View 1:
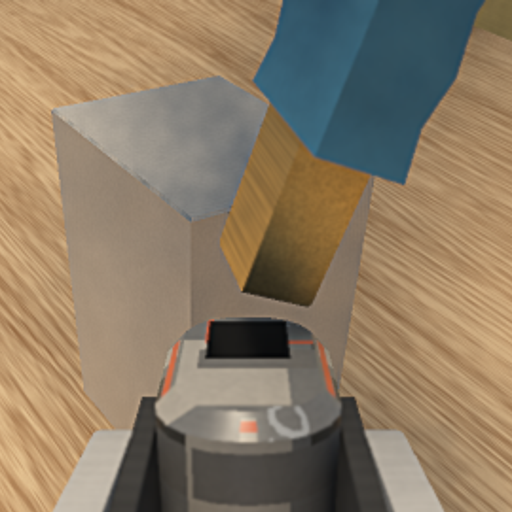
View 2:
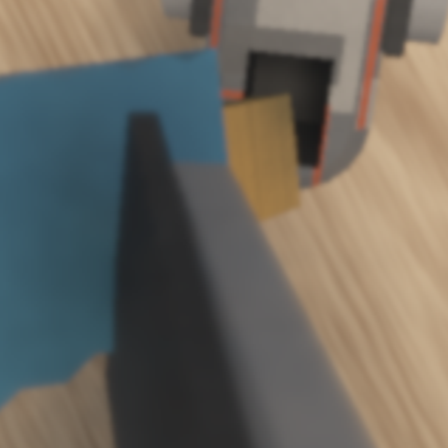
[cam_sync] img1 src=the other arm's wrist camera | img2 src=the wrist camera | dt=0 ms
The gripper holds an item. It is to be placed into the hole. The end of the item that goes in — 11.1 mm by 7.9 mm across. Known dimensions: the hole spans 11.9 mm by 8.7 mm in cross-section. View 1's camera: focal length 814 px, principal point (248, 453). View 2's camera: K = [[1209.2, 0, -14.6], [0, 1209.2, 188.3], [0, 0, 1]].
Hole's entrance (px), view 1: (247, 339)
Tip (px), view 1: (262, 275)
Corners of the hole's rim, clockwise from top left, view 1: (209, 321), (286, 321), (291, 358), (204, 358)
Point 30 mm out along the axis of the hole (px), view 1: (247, 25)
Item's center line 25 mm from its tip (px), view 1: (361, 33)
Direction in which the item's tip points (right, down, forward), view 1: [-0.35, 0.76, 0.54]
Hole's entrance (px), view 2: (284, 109)
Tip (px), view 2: (259, 152)
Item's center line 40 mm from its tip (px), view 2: (30, 219)
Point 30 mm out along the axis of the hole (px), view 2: (256, 213)
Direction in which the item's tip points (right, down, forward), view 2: [0.60, -0.15, 0.78]
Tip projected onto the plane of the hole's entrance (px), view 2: (265, 134)
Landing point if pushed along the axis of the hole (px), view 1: (262, 330)
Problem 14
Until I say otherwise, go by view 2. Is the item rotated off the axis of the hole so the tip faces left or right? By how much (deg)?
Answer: Right, 21°
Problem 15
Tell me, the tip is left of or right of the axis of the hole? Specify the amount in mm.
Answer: Left, 1 mm
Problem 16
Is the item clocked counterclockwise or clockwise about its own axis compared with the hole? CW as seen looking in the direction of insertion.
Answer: Counterclockwise
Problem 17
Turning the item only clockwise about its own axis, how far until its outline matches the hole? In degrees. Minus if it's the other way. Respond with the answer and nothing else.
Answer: +16
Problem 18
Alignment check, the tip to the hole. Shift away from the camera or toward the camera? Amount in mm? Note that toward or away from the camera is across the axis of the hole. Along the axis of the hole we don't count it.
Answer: Toward, 3 mm
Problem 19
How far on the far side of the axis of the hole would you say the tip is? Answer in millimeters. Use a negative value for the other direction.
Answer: +3
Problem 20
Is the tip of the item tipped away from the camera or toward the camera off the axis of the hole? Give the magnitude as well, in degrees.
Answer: Away, 5°
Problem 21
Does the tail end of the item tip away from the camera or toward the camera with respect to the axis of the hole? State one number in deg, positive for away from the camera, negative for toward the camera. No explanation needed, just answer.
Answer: -5
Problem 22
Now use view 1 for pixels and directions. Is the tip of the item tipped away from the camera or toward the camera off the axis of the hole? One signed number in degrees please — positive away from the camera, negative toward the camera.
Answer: +8
